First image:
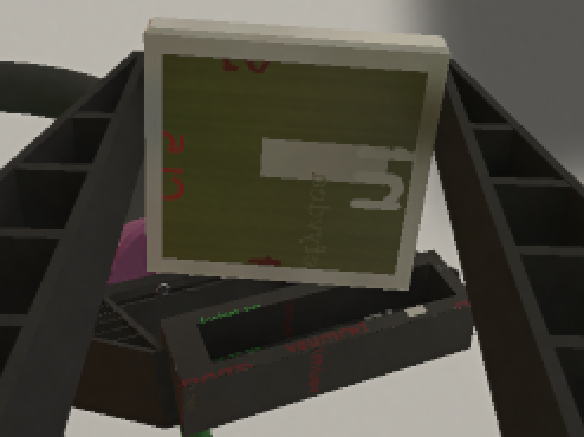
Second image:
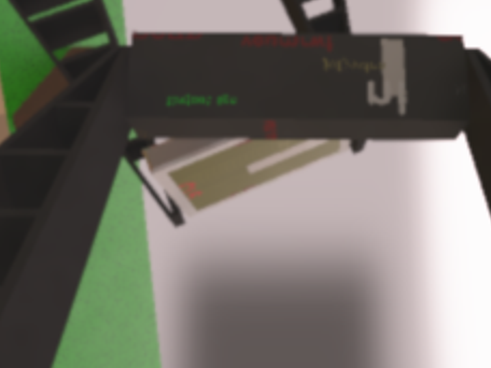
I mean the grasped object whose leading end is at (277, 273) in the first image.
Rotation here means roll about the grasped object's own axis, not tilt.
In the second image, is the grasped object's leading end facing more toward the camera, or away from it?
Toward
